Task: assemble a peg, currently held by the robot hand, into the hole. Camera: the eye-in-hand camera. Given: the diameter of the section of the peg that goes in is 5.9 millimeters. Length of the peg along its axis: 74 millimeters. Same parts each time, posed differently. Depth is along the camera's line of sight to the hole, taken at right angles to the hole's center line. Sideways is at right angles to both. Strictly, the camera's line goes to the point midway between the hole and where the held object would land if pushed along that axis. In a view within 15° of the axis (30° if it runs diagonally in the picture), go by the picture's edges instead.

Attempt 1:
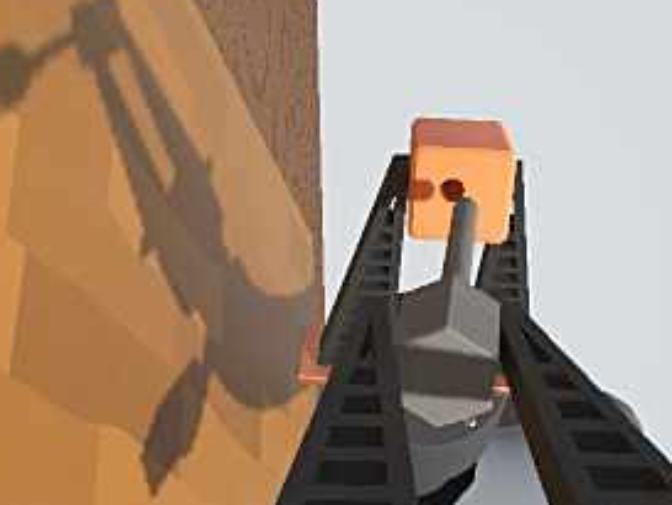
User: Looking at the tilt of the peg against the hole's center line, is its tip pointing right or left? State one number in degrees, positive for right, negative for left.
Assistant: 7

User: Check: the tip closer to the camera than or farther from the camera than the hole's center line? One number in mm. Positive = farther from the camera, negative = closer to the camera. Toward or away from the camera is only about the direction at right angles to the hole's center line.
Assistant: 0.5

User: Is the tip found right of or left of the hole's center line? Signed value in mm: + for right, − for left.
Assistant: 2.5
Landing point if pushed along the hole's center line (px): (462, 190)

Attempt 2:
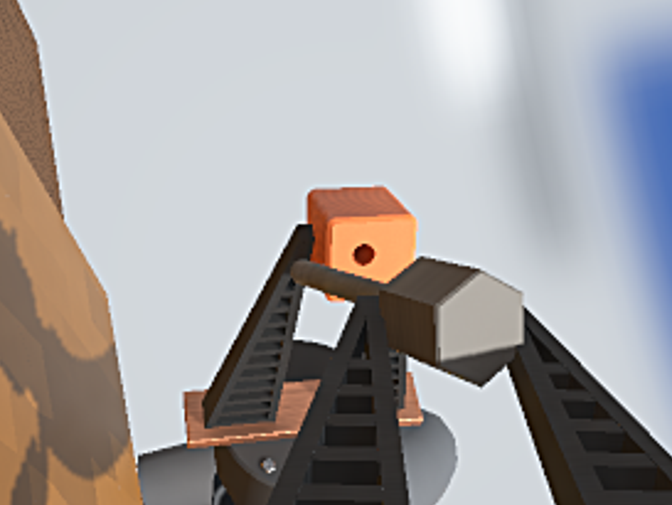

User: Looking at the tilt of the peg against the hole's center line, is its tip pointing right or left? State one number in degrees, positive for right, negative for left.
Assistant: -13

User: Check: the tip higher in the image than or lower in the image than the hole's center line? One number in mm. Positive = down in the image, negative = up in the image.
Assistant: -8.9

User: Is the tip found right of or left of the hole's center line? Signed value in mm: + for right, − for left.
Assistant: -22.8
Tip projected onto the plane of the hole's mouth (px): (280, 231)

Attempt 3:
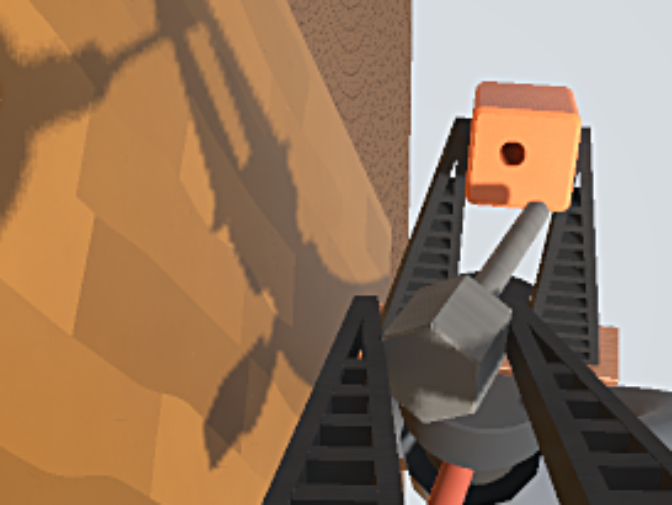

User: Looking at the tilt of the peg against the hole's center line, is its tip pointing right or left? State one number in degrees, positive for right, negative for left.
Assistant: 16

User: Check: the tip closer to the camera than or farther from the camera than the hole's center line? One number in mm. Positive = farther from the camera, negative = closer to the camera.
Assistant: 11.0

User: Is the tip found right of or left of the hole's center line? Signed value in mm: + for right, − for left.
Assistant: 4.8
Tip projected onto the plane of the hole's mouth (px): (535, 196)

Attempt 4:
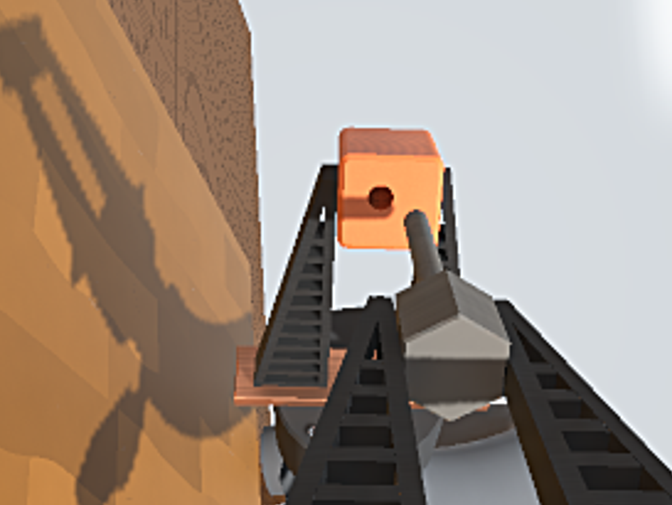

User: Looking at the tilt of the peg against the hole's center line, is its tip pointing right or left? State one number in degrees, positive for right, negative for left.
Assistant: 0

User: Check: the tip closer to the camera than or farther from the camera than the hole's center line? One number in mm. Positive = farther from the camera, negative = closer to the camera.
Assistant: 4.3

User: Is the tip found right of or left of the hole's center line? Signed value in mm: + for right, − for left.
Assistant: 7.1
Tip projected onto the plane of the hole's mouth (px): (412, 207)

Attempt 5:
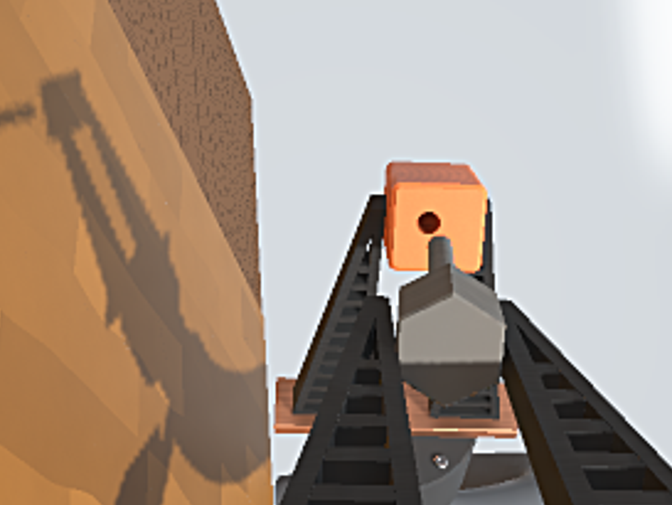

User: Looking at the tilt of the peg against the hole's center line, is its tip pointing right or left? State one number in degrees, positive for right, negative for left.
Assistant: 4

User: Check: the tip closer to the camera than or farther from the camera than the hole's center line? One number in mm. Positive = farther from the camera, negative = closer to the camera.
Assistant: -1.2
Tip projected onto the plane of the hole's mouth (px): (428, 218)

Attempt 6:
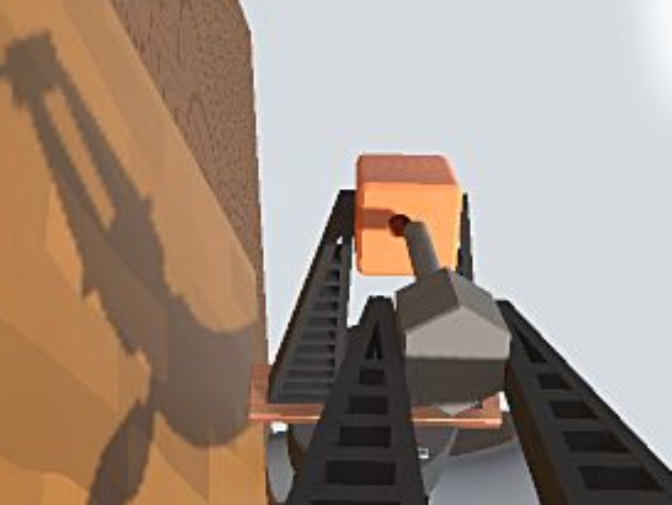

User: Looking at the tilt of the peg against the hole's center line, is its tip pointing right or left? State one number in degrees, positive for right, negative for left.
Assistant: -1

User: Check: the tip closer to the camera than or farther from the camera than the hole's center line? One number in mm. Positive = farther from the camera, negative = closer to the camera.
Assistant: -0.9

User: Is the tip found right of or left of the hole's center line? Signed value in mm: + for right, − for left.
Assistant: 3.4
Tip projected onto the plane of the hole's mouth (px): (412, 219)
